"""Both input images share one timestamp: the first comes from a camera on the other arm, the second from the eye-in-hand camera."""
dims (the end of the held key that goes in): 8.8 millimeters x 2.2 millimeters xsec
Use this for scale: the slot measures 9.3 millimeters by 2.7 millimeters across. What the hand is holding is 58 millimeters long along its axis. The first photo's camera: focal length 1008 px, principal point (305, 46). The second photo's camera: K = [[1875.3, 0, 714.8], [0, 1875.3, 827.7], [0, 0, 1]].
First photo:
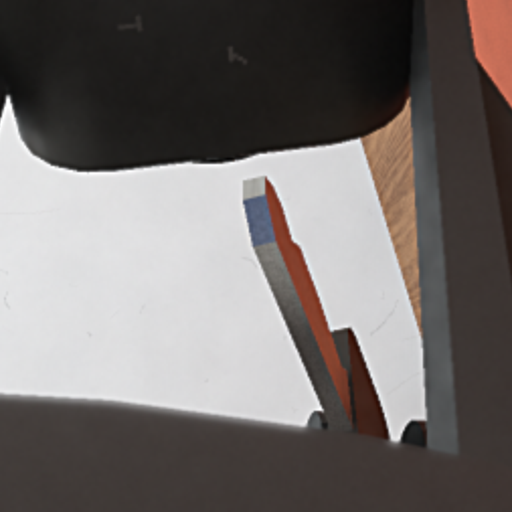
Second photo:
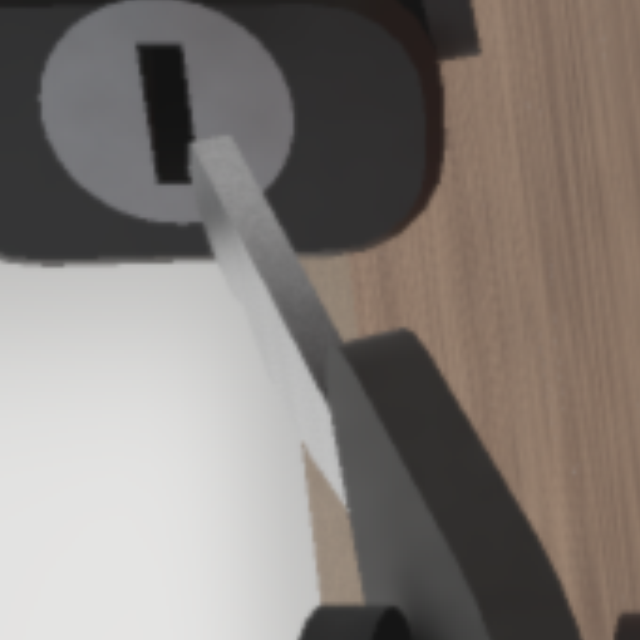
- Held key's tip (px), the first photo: (253, 187)
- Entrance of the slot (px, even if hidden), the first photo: (218, 105)
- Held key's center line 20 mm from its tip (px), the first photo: (311, 326)
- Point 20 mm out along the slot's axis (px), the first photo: (236, 262)
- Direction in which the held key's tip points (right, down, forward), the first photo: [-0.27, -0.79, -0.55]
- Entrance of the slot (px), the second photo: (169, 115)
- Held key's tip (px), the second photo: (212, 185)
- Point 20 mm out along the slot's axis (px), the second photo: (176, 312)
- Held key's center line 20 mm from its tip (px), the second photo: (310, 374)
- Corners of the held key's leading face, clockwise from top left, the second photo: (189, 167), (226, 159), (235, 201), (198, 209)
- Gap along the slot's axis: 9.3 mm
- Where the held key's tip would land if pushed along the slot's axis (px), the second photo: (207, 99)
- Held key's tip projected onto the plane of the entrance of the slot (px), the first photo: (246, 109)

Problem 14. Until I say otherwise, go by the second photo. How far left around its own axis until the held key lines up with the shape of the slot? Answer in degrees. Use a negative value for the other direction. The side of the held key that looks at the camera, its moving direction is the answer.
-4

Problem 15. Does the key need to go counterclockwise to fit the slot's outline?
No

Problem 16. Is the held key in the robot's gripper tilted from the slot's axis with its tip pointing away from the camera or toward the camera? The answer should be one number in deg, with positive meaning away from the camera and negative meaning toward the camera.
4

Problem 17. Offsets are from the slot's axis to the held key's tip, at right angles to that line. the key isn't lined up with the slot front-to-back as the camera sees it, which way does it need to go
back, away from the camera

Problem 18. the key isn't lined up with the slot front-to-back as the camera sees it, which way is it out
forward, toward the camera

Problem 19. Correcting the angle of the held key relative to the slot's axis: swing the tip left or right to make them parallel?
Right

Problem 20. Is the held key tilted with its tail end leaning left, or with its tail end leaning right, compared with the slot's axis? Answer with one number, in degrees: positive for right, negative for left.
12

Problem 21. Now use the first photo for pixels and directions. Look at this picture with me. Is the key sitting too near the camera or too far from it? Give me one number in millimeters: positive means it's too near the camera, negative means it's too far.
+1.0 mm

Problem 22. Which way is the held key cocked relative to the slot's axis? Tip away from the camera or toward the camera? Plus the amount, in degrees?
3 degrees away

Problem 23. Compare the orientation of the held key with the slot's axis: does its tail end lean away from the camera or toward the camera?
Toward
